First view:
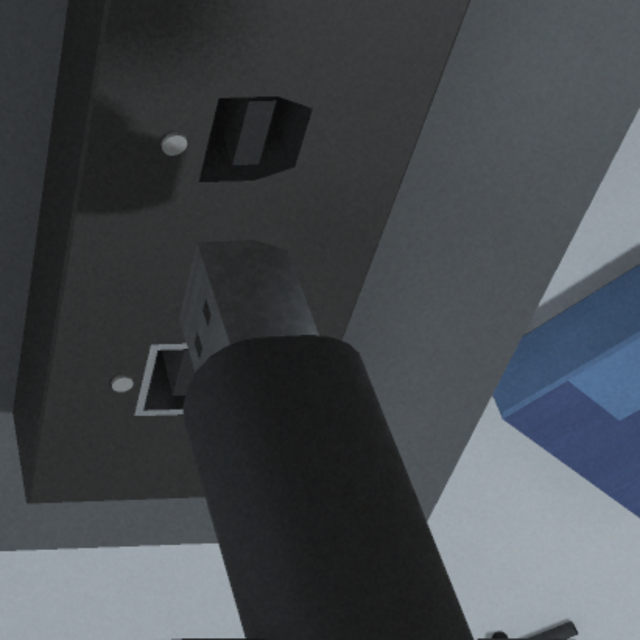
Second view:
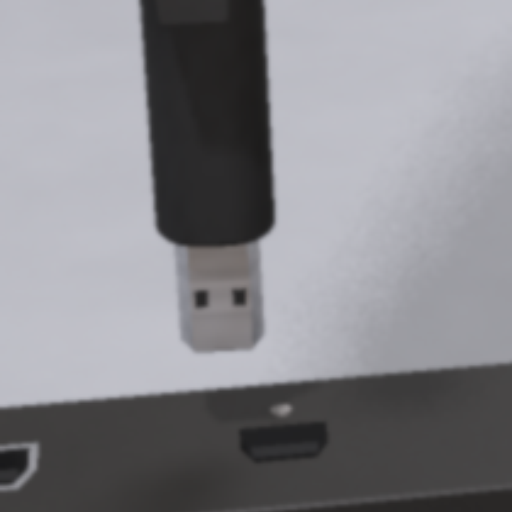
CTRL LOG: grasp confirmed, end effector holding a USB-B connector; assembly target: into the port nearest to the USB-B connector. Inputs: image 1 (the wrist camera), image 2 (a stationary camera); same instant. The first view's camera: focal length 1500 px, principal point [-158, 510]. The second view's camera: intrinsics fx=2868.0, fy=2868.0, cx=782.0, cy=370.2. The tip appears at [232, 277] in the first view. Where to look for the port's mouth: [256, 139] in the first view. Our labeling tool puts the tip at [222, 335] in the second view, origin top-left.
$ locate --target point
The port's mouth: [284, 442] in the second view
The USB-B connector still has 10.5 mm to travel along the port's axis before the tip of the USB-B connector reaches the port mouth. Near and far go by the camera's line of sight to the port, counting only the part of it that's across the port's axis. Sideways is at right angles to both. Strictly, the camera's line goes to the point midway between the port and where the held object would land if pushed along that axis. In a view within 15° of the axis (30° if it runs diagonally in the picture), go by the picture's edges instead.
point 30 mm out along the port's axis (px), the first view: [348, 420]
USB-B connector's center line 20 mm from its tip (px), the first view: [297, 468]
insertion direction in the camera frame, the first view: [-0.05, -0.79, 0.61]
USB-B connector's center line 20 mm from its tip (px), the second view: [210, 143]
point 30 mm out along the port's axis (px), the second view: [259, 155]
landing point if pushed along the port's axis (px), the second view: [231, 433]
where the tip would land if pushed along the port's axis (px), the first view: [206, 188]
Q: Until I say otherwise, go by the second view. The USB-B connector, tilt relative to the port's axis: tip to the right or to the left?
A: left
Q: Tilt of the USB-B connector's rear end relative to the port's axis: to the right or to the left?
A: right
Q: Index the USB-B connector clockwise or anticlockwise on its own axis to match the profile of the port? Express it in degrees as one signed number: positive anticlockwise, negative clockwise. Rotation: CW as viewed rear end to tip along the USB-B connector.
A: 0
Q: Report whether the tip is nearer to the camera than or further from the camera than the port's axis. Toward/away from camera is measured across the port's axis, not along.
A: further
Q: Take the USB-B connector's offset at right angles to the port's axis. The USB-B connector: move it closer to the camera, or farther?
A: Closer
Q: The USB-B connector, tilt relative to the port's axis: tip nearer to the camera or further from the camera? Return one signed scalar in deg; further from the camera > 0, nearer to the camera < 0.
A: 1
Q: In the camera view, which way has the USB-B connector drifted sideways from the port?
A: To the left
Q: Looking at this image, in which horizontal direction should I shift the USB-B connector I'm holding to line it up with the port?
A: To the right.
